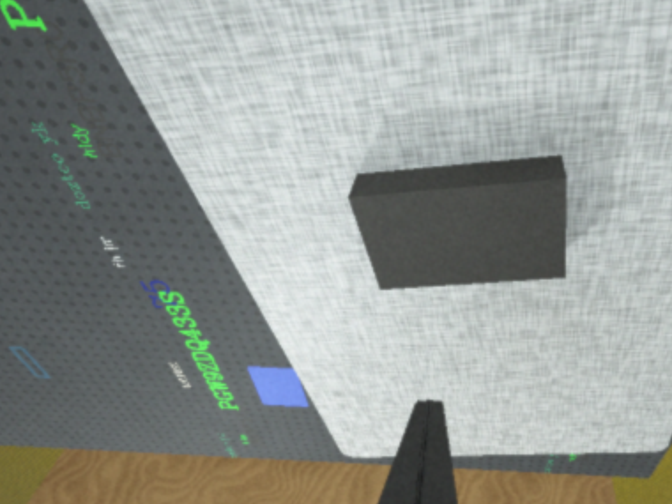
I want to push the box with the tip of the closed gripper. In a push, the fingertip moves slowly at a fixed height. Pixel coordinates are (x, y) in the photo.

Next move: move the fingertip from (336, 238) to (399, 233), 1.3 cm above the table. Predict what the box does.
It slides along with almost no turn.
